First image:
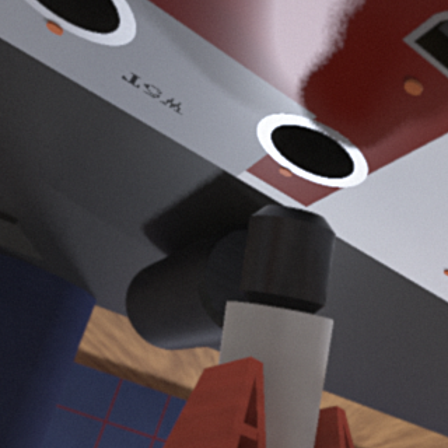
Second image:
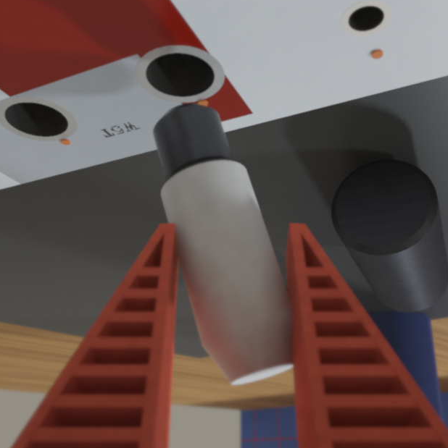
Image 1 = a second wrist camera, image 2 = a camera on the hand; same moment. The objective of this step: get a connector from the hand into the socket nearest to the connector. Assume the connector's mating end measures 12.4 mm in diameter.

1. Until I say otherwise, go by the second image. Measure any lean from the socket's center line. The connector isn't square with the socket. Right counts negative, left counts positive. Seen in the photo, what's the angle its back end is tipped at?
-16°

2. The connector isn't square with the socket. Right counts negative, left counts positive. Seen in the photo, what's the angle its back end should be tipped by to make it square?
16°

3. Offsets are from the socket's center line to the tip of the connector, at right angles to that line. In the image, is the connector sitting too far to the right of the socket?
Yes

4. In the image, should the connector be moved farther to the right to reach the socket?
No

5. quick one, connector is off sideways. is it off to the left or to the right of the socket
to the right
